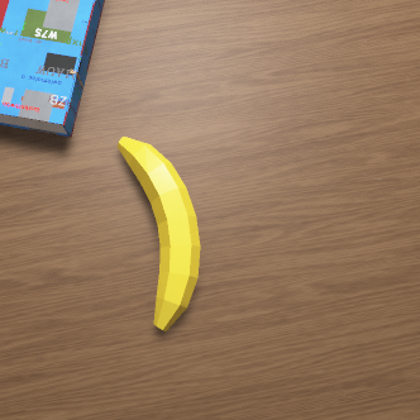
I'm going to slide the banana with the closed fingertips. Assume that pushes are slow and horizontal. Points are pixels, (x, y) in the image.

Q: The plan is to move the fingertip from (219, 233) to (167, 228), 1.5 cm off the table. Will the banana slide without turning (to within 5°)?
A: No.
